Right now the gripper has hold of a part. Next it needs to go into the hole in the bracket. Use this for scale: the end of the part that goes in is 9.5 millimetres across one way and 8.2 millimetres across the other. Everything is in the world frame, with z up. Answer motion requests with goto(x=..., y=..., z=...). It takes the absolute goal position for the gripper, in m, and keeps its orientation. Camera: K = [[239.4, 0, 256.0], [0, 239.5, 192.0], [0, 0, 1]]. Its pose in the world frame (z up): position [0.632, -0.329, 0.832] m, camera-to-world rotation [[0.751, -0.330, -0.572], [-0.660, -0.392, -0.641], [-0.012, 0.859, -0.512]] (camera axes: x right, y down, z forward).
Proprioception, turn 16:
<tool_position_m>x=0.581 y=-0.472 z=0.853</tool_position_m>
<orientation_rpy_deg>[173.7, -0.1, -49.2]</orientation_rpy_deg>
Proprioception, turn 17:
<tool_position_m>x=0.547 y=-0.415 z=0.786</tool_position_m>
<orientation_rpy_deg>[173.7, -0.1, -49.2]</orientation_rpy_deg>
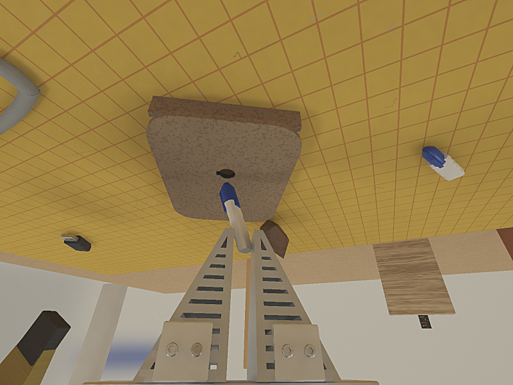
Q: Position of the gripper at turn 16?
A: x=0.581 y=-0.472 z=0.853
